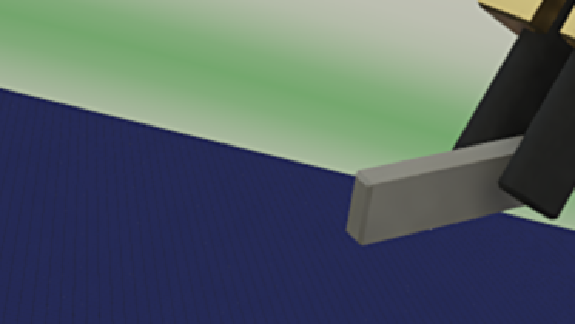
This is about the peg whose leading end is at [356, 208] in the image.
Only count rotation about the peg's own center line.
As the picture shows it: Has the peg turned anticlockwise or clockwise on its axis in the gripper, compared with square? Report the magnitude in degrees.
Clockwise, 11.5°
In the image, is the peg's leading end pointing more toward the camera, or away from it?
Toward
